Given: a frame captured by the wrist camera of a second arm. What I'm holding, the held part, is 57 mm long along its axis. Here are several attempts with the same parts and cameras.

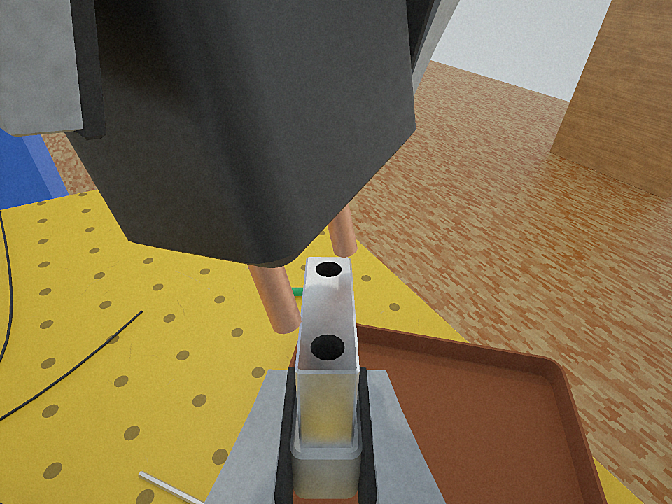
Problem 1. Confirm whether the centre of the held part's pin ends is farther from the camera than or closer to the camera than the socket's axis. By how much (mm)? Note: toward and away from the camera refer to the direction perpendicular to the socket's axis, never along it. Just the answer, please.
Farther, 1.3 mm
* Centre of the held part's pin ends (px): (320, 284)

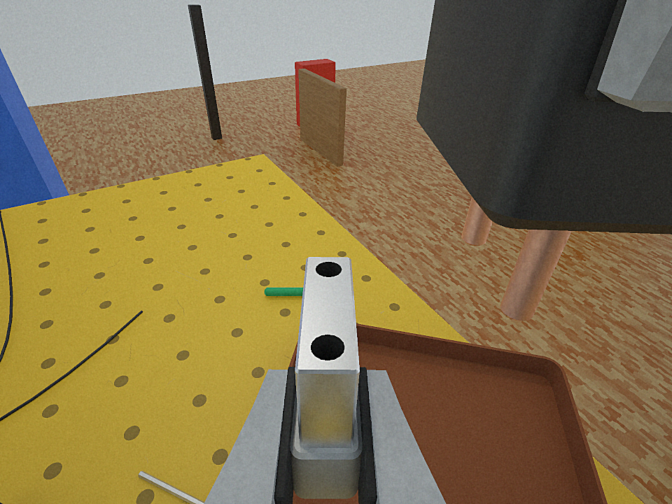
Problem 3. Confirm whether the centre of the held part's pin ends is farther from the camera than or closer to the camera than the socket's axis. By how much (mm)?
Farther, 8.6 mm
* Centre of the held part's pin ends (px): (491, 272)

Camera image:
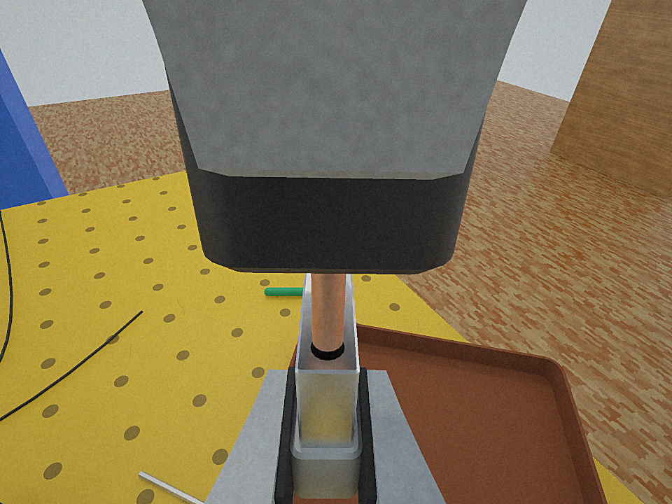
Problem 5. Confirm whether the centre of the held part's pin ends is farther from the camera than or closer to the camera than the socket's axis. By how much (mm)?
0.0 mm
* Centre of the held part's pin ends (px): (328, 299)

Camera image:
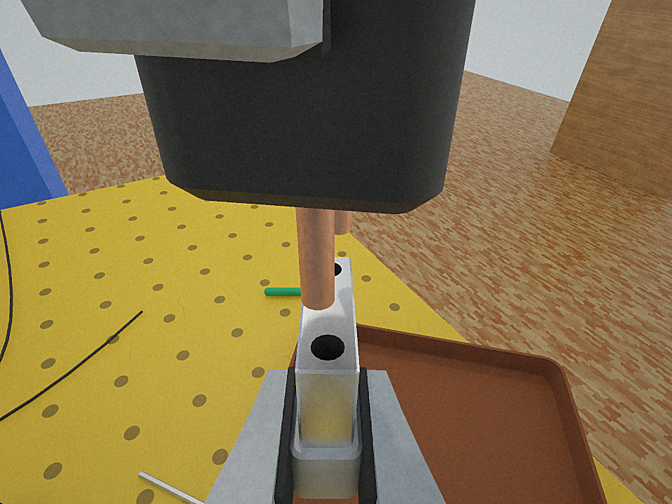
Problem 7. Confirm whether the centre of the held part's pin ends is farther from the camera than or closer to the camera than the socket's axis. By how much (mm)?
0.0 mm
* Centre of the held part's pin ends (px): (330, 261)
